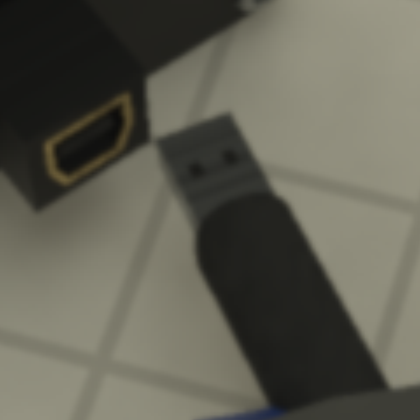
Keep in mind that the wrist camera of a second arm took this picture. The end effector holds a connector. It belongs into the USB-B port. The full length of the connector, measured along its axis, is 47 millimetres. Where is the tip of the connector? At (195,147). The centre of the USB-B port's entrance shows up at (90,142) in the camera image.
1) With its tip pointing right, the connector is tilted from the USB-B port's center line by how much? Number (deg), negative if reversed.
+10
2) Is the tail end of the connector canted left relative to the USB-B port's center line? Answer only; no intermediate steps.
yes
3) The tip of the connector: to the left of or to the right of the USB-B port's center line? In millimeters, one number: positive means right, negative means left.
+7.6
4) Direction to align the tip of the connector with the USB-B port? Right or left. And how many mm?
left, 7.6 mm
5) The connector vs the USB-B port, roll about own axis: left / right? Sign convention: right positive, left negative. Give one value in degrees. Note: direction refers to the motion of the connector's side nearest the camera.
0
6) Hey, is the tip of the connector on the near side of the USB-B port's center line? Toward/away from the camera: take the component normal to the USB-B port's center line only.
no
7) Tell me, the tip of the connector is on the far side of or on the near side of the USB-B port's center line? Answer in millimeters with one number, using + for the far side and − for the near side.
+6.8
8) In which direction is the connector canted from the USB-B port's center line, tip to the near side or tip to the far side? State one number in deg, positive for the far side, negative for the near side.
+13
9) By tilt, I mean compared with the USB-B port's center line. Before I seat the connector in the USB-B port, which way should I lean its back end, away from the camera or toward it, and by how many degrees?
Away from the camera, by 13 degrees.
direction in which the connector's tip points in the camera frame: [-0.39, -0.64, 0.66]
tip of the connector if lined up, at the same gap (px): (116,173)
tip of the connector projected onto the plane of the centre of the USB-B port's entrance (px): (169,117)
